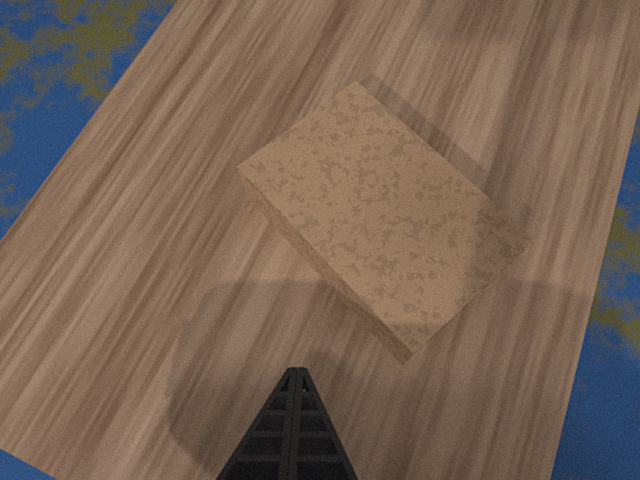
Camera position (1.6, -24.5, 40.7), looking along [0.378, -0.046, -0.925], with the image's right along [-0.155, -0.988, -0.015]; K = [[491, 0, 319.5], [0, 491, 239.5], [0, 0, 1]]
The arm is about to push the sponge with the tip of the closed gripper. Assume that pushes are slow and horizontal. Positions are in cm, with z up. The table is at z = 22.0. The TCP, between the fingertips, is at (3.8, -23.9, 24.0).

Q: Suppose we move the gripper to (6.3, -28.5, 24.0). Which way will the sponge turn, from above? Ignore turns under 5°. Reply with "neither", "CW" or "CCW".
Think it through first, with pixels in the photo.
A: The push goes from (297, 373) to (416, 280).
In the photo, it goes mostly right.
The center of mass is at (377, 216). Projected to the push's height, it's at (379, 208).
The push's line passes below the center of mass.
Pushing right, below the center of mass, turns it counterclockwise.
Answer: CCW

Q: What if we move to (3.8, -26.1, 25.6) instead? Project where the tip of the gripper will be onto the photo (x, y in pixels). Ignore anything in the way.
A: (367, 355)

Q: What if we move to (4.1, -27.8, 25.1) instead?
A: (417, 337)
